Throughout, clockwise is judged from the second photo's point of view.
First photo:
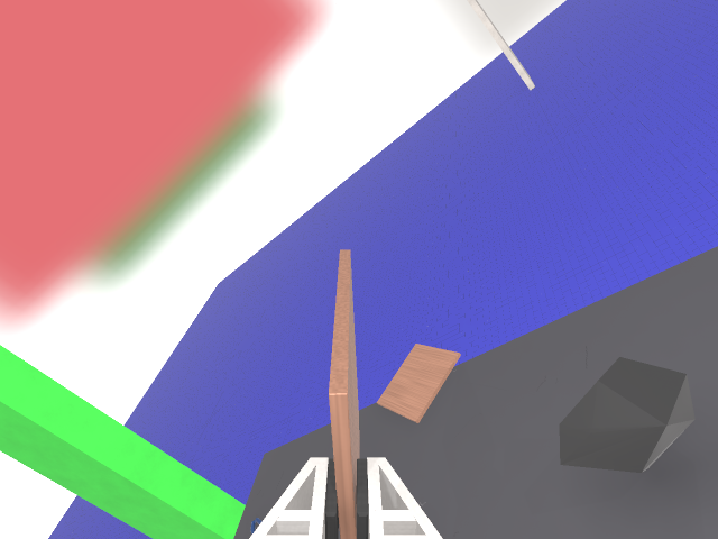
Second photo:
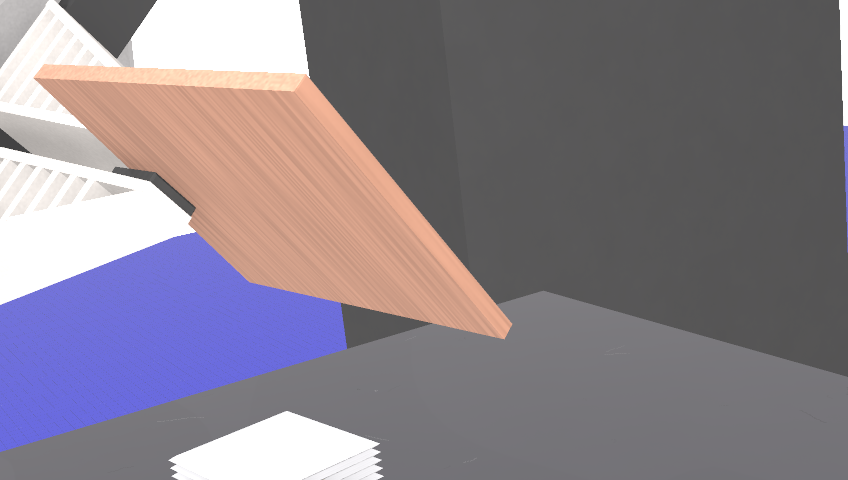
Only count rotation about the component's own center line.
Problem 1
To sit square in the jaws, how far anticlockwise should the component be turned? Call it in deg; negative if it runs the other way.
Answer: 3
